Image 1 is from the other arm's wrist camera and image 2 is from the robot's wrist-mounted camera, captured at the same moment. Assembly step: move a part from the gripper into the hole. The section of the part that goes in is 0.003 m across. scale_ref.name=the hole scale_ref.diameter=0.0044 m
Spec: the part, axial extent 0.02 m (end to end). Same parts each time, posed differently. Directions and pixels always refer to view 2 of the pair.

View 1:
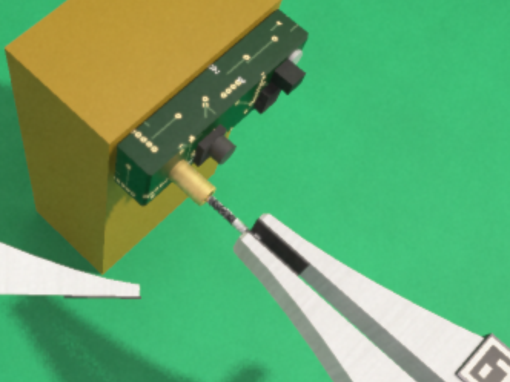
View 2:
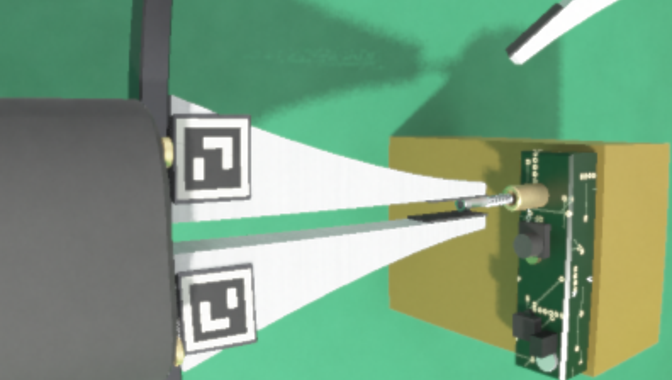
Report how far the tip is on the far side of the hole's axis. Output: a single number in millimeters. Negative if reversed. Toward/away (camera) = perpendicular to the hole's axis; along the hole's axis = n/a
0.0
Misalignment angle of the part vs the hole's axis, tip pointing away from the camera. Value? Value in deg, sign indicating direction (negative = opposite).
0.0
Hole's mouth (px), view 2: [510, 198]
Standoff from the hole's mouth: 0.6 mm

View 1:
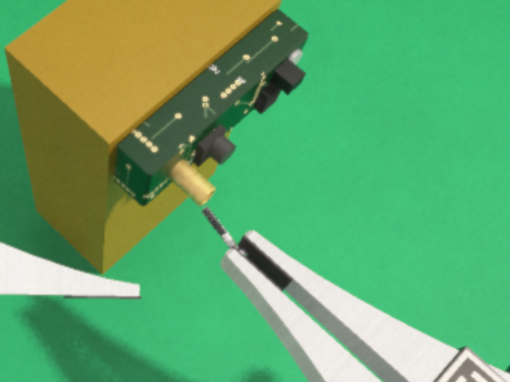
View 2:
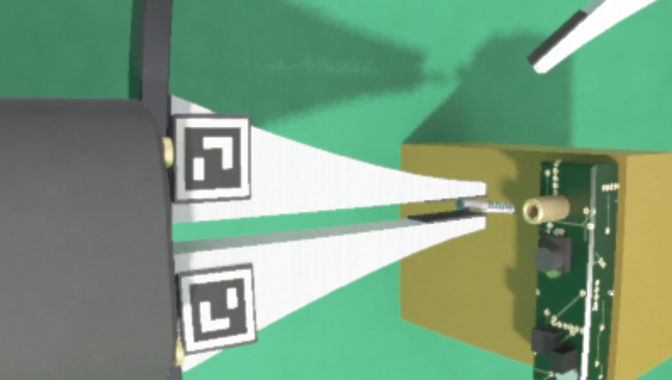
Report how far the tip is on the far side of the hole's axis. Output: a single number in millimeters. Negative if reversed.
7.3
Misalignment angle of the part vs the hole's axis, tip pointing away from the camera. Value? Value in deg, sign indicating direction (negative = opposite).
-1.7
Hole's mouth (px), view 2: [531, 211]
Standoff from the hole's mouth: 0.4 mm

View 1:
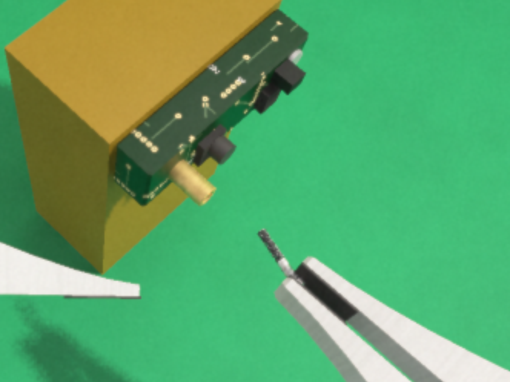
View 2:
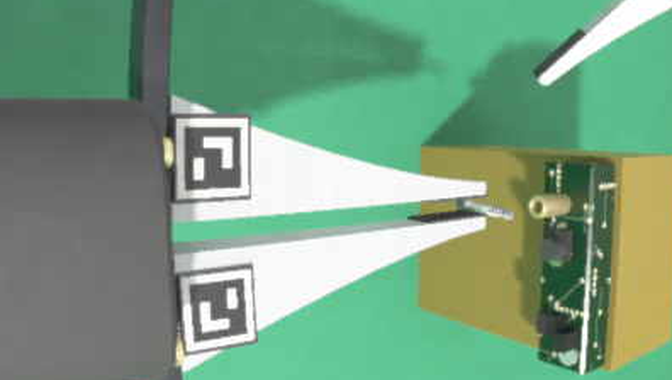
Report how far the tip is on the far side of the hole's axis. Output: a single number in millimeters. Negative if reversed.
-5.9
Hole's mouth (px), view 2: [536, 206]
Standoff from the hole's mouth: 19.8 mm

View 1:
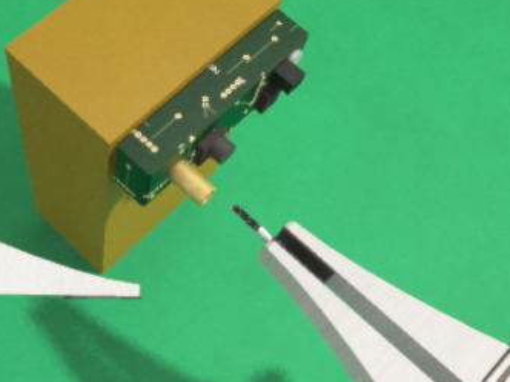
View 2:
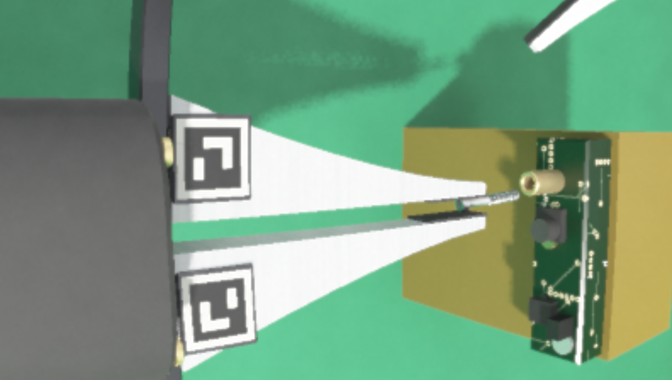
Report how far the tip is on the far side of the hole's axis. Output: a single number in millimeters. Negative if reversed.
-1.4
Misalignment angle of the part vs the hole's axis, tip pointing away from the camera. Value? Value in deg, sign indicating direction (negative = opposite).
-10.3
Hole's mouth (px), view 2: [528, 183]
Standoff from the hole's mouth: 7.7 mm

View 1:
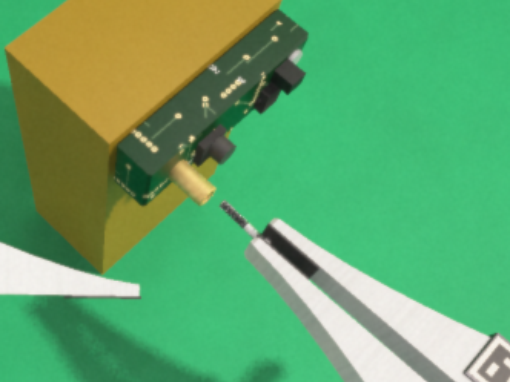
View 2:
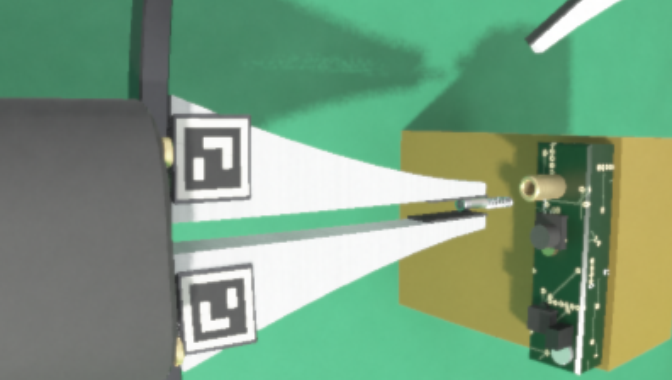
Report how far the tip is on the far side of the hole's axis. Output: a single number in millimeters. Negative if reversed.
4.9
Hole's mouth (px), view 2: [528, 188]
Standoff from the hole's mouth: 3.5 mm
